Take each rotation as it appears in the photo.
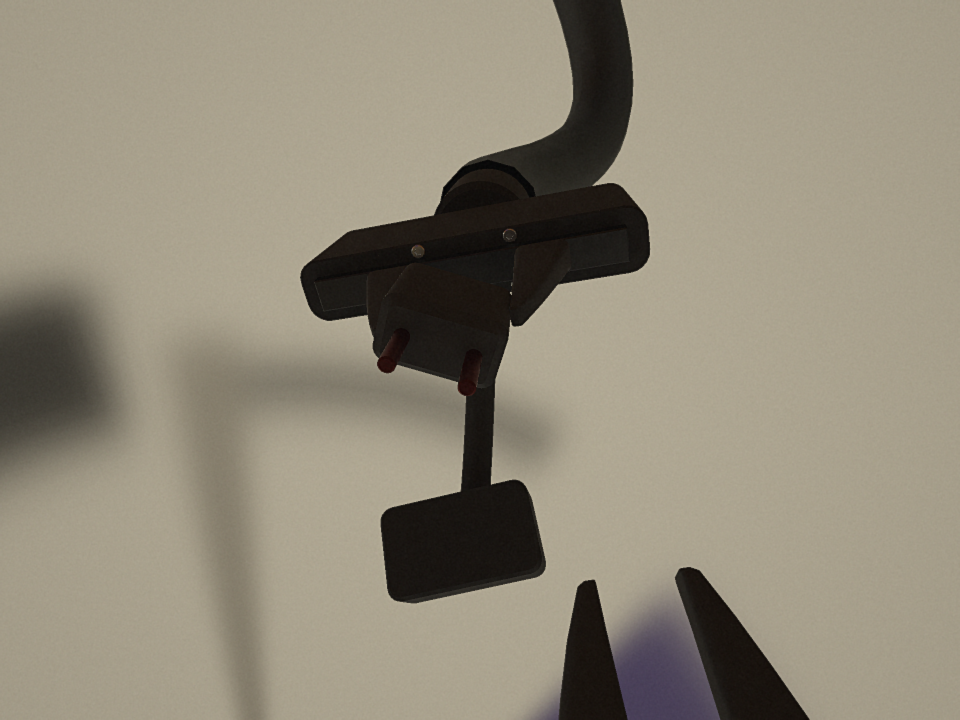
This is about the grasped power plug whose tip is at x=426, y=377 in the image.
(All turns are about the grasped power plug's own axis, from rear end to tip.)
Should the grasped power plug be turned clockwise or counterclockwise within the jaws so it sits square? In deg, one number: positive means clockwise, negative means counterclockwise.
-27
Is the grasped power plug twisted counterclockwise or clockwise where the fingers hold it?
Clockwise
